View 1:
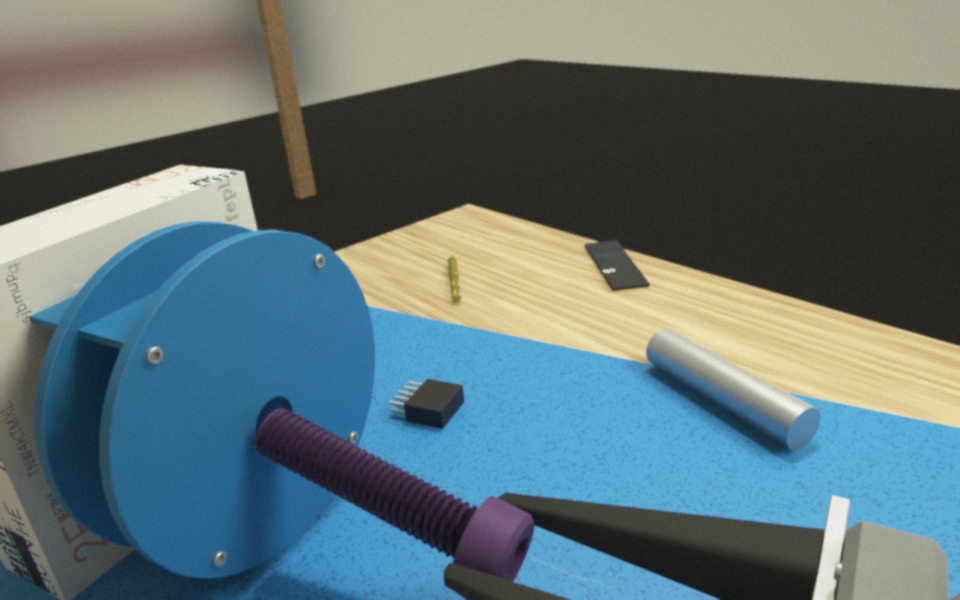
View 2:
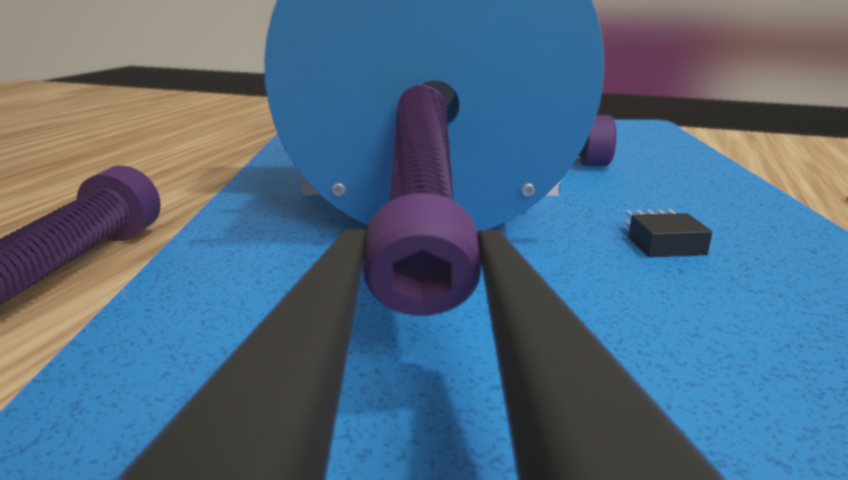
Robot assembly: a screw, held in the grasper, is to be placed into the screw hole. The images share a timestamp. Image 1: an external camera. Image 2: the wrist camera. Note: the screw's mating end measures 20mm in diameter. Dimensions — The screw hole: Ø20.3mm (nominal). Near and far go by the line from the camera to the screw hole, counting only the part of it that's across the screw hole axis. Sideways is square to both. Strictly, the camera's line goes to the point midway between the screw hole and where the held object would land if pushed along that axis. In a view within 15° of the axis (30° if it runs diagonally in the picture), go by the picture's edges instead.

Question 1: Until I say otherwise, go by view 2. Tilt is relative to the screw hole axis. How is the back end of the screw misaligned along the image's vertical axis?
Tilted down
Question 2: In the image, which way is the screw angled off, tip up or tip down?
Tip up
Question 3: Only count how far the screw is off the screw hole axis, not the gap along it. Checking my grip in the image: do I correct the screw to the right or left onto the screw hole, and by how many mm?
Right, 5.4 mm
